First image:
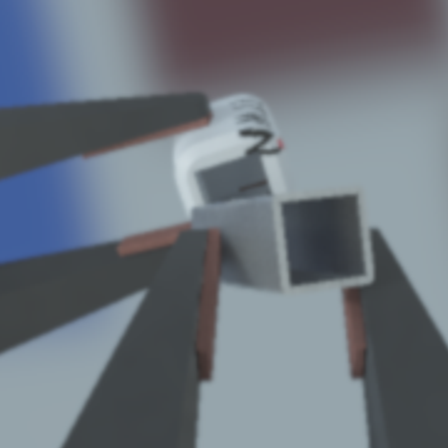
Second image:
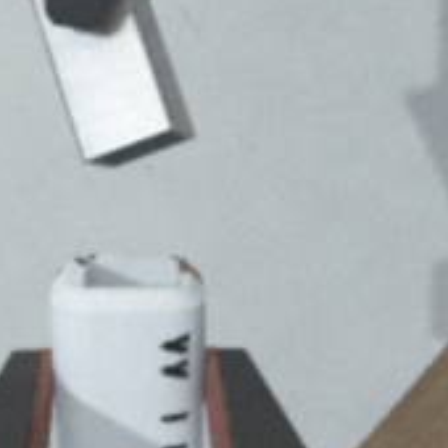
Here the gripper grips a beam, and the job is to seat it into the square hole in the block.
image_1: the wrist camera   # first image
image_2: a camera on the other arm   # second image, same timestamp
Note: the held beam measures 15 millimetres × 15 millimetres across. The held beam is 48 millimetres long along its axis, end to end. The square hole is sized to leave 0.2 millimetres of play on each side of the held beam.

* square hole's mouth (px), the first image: (236, 192)
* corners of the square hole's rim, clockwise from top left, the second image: (86, 259), (177, 259), (182, 286), (82, 287)
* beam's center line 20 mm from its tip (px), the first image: (261, 240)
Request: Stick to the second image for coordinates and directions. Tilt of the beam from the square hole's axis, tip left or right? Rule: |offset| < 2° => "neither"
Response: right
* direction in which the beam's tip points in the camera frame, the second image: [0.31, 0.95, 0.03]
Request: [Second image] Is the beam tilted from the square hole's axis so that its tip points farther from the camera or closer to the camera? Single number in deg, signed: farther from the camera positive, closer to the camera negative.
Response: -20
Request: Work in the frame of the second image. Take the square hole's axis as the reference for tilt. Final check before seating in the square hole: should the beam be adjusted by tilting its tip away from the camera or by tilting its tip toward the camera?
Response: It should be adjusted by tilting its tip 20° away from the camera.
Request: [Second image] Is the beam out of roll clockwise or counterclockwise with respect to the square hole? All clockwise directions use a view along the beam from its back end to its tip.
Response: clockwise
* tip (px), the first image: (229, 240)
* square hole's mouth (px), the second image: (131, 272)
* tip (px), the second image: (141, 149)
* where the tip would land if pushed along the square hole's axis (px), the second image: (141, 279)
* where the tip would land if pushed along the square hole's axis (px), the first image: (223, 203)
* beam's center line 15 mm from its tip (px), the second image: (111, 59)
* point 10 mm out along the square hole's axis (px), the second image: (131, 212)
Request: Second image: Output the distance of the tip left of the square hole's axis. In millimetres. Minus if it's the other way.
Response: -2
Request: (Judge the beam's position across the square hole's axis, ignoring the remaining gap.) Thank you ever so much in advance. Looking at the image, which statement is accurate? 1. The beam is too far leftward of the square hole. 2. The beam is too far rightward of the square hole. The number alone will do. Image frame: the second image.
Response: 2
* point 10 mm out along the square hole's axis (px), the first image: (239, 209)
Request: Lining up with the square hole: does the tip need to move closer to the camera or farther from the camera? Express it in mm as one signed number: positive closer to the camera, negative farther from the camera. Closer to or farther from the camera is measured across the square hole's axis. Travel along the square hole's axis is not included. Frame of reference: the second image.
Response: -4
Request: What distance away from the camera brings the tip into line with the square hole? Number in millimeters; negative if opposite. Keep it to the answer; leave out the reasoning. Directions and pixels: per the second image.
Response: 4
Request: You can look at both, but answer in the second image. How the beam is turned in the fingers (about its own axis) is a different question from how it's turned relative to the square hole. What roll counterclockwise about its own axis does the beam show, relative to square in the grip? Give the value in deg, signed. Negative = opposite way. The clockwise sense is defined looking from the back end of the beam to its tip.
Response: 6
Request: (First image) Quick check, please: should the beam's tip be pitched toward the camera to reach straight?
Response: Yes
